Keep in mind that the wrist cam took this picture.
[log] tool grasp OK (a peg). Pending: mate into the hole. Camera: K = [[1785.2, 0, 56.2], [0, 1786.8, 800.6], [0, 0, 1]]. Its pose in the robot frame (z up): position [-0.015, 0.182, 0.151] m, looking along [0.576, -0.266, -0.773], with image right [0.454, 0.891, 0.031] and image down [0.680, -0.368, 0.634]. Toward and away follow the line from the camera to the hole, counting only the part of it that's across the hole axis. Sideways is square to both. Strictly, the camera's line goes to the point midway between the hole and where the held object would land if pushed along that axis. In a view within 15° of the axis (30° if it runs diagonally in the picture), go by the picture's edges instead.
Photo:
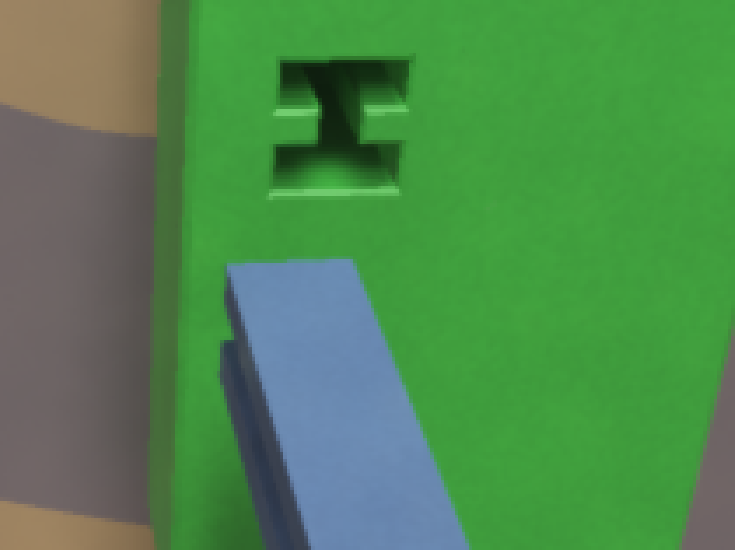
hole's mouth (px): (340, 127)
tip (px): (284, 319)
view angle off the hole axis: 21°
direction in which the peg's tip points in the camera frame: [-0.07, -0.69, 0.72]
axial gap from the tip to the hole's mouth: 8.2 mm
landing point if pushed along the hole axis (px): (271, 276)

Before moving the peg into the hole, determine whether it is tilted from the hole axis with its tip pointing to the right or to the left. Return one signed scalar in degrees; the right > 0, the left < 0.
0

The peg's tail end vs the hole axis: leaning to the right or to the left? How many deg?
0°

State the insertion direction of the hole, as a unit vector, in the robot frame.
[0.00, 0.00, -1.00]

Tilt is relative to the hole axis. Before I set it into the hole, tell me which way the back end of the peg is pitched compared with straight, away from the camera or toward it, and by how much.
Away from the camera by 5°

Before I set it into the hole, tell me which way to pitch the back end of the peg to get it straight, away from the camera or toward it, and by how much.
Toward the camera by 5°

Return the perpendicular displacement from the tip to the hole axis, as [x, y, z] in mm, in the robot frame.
[-8.6, 9.4, 0.0]

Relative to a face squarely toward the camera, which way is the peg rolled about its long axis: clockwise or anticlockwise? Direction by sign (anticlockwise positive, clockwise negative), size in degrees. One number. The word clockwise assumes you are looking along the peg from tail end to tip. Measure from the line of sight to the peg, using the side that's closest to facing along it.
-21

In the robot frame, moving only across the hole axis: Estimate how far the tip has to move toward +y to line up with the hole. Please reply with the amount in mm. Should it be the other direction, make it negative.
9.4

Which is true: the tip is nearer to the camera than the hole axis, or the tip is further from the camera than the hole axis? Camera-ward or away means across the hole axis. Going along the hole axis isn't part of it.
further

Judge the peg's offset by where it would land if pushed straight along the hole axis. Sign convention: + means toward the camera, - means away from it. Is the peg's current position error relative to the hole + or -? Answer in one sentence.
The error is -.

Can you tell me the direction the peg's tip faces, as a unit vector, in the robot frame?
[-0.09, 0.00, -1.00]
